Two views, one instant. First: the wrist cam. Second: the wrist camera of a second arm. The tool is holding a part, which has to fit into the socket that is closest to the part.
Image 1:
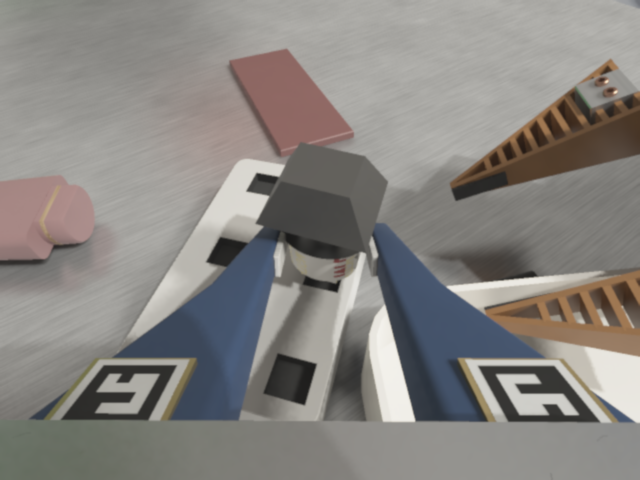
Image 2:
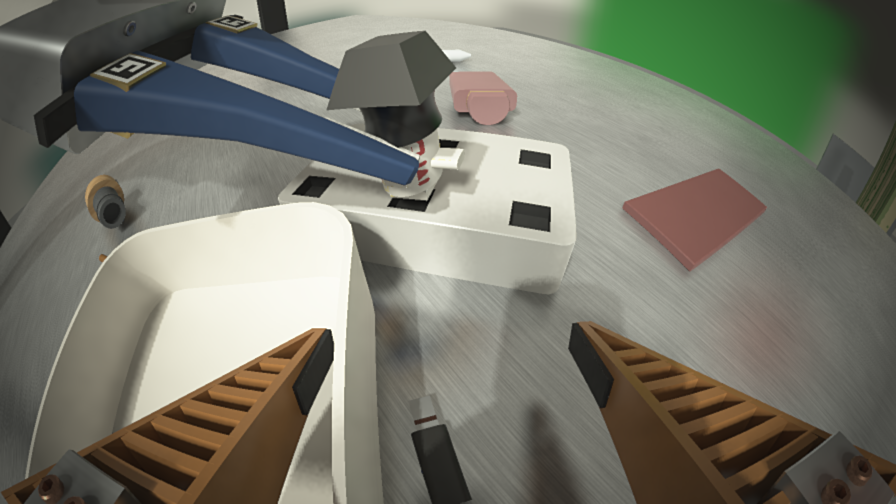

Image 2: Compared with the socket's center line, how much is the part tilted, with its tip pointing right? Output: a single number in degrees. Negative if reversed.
6
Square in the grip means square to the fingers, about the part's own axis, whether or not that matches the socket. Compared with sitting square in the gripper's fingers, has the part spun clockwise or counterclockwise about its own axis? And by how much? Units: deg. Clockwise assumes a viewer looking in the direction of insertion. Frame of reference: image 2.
Clockwise, 18°
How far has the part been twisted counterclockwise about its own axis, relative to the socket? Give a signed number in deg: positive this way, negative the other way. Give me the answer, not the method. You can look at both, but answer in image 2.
-3
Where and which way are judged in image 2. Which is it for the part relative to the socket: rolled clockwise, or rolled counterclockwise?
Clockwise
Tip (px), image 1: (324, 264)
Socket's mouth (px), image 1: (324, 274)
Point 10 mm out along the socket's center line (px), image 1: (324, 259)
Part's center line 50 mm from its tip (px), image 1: (323, 179)
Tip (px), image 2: (415, 187)
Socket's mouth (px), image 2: (411, 197)
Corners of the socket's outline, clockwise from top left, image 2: (400, 184), (435, 189), (424, 212), (386, 206)
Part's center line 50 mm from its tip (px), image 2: (389, 53)
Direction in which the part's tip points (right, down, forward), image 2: [0.10, 0.69, 0.71]
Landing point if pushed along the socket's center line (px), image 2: (416, 197)
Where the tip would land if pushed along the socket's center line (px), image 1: (324, 270)
